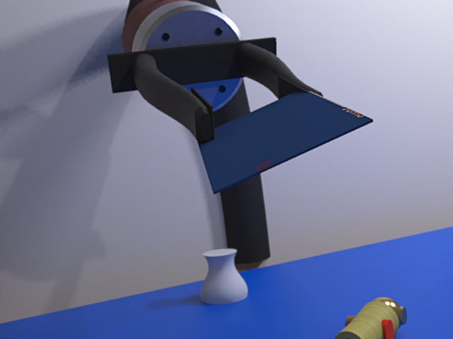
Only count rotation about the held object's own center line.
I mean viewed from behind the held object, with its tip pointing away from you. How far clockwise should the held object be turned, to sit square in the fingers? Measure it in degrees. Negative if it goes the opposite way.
-18
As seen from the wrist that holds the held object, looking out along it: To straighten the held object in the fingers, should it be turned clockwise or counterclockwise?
counterclockwise
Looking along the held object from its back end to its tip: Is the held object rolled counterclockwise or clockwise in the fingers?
clockwise
